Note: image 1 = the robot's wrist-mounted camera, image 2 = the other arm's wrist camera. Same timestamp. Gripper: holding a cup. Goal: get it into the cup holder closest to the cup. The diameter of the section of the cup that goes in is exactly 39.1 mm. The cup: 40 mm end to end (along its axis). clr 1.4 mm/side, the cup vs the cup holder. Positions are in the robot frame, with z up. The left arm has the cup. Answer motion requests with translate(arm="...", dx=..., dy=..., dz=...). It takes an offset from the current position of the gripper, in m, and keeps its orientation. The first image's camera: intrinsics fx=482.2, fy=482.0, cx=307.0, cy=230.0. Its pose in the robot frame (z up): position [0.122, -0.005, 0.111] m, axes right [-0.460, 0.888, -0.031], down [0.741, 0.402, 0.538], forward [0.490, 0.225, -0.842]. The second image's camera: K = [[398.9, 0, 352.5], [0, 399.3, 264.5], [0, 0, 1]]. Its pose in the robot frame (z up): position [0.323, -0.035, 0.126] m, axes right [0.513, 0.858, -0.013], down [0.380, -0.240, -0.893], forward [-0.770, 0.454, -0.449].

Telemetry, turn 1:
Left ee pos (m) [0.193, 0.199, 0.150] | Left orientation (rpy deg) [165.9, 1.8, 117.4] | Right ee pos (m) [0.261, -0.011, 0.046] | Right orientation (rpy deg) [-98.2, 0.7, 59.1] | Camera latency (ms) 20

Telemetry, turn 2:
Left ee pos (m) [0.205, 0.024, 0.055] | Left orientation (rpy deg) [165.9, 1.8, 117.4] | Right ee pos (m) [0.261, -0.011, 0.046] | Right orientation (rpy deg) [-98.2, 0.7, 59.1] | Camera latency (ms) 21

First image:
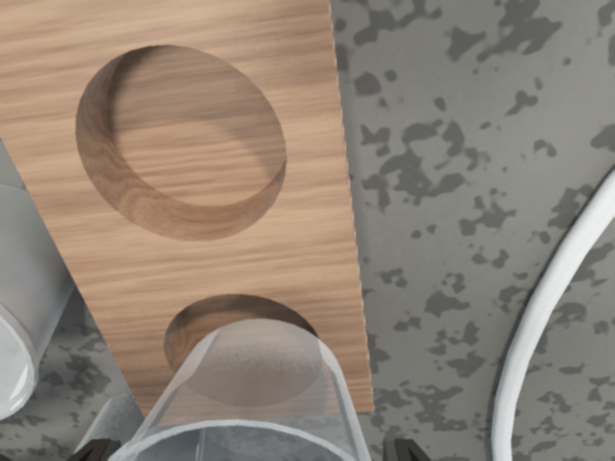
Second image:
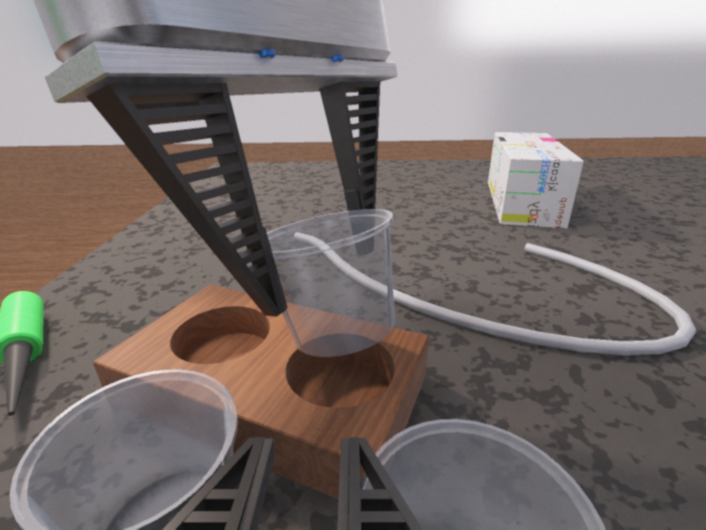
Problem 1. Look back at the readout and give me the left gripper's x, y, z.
[0.205, 0.024, 0.055]
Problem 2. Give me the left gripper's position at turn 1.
[0.193, 0.199, 0.150]
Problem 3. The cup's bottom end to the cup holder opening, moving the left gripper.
translate(arm="left", dx=0.004, dy=-0.005, dz=-0.013)
